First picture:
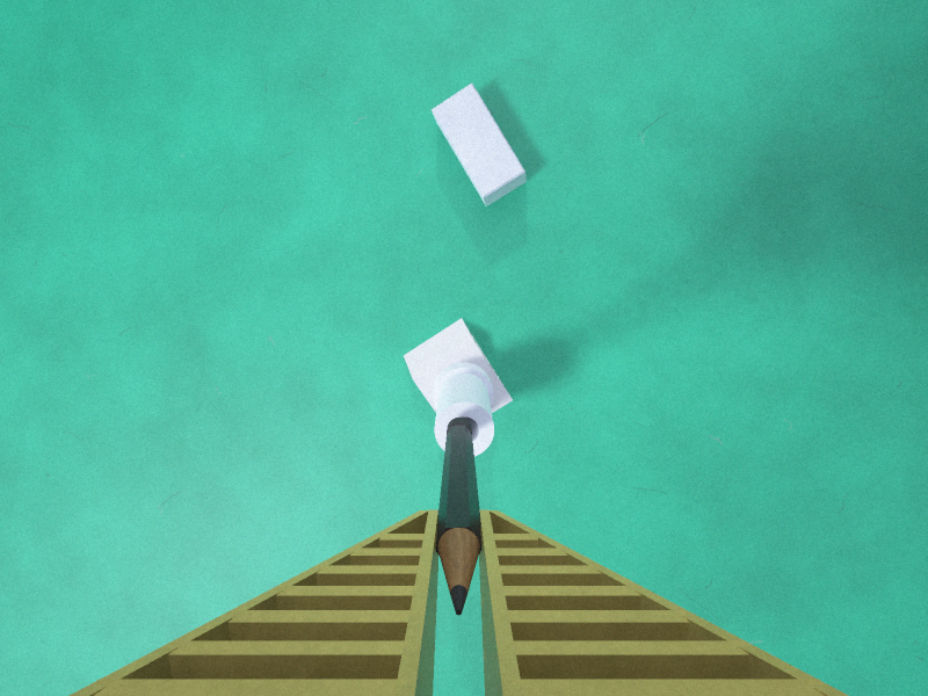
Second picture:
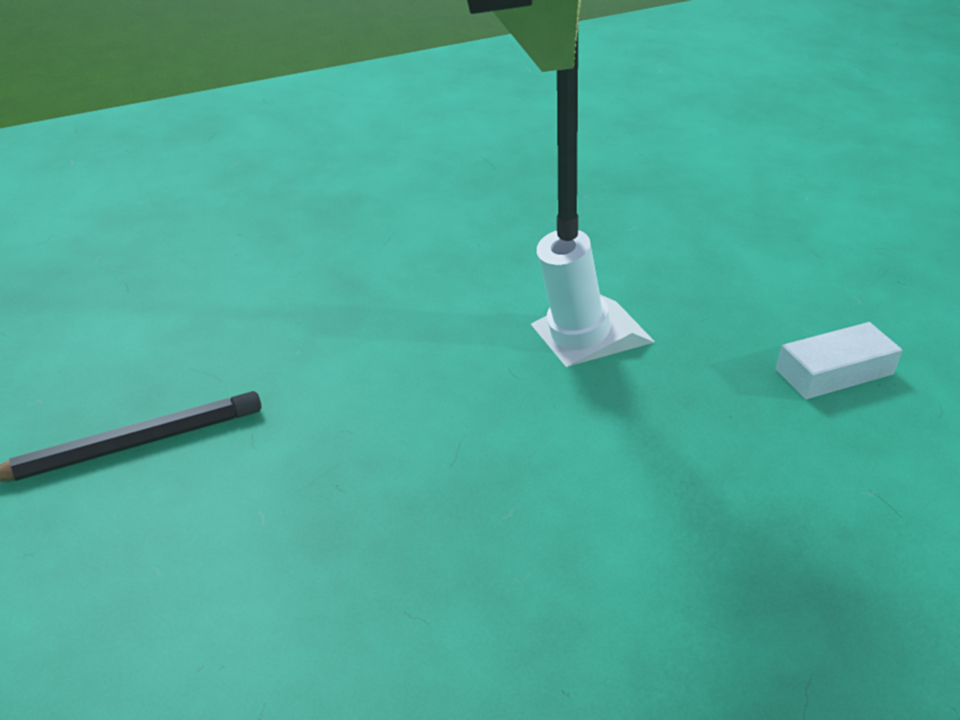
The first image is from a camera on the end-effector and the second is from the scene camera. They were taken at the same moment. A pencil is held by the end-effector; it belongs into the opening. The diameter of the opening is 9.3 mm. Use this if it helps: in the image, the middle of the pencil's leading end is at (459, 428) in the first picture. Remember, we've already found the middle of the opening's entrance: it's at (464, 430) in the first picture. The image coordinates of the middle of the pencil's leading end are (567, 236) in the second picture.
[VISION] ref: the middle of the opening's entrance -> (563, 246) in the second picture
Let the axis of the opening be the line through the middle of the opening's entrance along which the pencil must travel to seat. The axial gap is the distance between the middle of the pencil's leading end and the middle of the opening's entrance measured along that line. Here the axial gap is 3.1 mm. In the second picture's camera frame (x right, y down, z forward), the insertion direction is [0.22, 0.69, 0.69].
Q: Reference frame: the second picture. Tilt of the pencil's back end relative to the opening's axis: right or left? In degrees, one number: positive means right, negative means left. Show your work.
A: Leading end at (567, 236)
50 mm back along its center line: (567, 115)
If it were straight, that would be at (542, 116)
The difference has a component of 24.3 px right
At about 3.16 px/mm, that's 24.3 / 3.16 = 7.7 mm
Its back end leans asin(7.7 / 50) = 9° that way, so its leading end points left
Final answer: 9

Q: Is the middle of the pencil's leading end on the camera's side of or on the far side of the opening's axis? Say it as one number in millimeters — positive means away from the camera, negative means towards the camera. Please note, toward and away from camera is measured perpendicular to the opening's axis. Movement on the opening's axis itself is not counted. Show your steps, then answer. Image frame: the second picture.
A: The second picture: leading end at (567, 236), opening at (563, 246)
The first picture: leading end at (459, 428), opening at (464, 430)
Let g be the gap along the axis, d the offset away from the second picture's camera, and s the offset to the right in the second picture
s ≈ 2.2 mm
In the second picture it looks 3.2 mm out along the axis: 0.77 g + 0.64 d = 3.2
In the first picture it looks -1.6 mm across the axis (right is positive): -0.99 d - 0.17 s = -1.6
Solving: g = 3.1 mm, d = 1.2 mm
Final answer: 1.2

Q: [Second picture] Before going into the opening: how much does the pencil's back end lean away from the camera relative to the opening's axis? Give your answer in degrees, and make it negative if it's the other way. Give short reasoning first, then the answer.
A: If it were straight, the pencil would be seen about 51° from end-on
It's seen about 50° from end-on
Its back end leans 51 - 50 = 1° towards the camera, so its leading end points away from the camera
Final answer: -1
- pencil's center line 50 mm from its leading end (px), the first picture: (459, 482)
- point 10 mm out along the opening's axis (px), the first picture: (464, 443)
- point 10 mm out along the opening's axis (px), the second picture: (558, 224)
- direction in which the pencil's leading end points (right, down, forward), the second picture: [0.06, 0.69, 0.72]
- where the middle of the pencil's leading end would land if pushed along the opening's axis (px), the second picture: (568, 242)
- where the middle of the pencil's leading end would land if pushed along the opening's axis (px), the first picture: (459, 424)

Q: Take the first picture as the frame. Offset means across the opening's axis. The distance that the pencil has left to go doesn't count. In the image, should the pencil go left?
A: No

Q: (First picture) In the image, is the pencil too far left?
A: Yes
